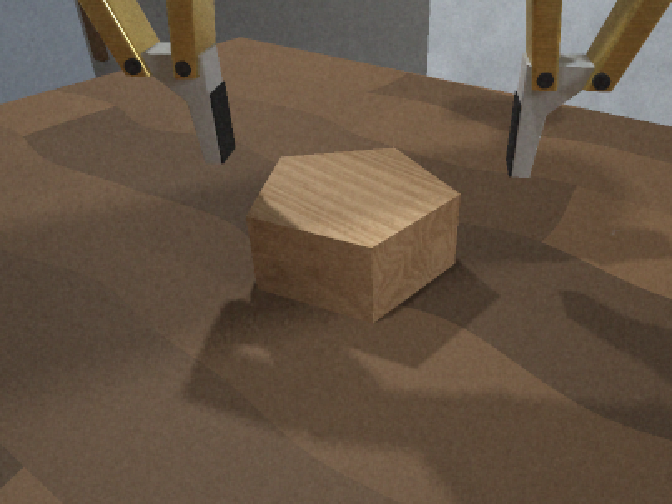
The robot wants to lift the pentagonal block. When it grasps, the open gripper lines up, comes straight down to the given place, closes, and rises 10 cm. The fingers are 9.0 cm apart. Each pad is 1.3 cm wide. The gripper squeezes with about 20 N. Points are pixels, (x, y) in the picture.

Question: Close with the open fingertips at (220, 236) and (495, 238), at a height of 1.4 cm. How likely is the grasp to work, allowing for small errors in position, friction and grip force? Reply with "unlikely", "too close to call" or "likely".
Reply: likely
